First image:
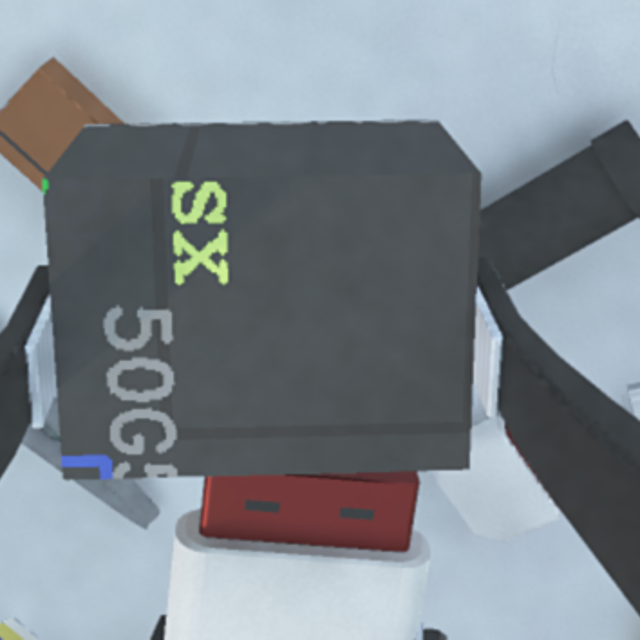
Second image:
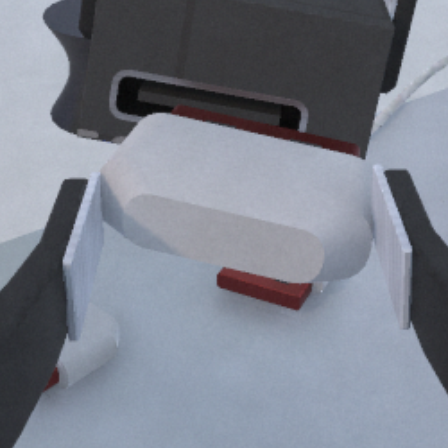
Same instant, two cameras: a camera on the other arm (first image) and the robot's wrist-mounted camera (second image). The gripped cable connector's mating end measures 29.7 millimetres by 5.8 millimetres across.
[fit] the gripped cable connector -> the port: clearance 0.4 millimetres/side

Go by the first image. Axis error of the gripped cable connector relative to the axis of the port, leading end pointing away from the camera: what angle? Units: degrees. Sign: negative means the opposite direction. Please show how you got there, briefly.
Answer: Leading end at (313, 464)
20 mm back along its center line: (296, 588)
If it were straight, that would be at (313, 588)
The difference has a component of 0.4 px towards the camera
At about 4.6 px/mm, that's 0.4 / 4.6 = 0.1 mm
Its rear end leans asin(0.1 / 20) = 0° that way
So: 0
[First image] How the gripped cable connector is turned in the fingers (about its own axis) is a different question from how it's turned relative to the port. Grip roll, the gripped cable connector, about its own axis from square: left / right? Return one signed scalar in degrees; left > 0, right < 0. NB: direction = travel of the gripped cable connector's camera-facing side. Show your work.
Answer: Across its leading end, its midline runs from (206, 456) to (418, 473)
Square in the fingers, that would run from (209, 445) to (419, 484)
So it's rolled about 11° right
So: -11
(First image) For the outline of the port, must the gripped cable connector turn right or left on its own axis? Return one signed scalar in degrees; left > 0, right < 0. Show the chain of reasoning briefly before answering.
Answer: Across its leading end, its midline runs from (206, 456) to (418, 473)
Matched to the port, that would run from (206, 455) to (418, 473)
So it's rolled about 0°
So: 0
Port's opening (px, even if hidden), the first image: (242, 398)
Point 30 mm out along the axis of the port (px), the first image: (246, 588)
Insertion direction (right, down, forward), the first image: [-0.01, -0.97, -0.24]
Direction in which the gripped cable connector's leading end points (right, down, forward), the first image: [0.11, -0.97, -0.23]
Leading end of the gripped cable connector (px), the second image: (264, 140)
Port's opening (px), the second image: (208, 109)
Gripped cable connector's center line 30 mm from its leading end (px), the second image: (230, 219)
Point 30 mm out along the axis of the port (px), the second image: (191, 182)
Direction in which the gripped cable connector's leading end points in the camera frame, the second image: [0.12, -0.25, 0.96]
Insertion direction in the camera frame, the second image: [0.01, -0.28, 0.96]
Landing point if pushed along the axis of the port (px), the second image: (265, 118)
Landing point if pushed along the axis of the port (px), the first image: (313, 397)
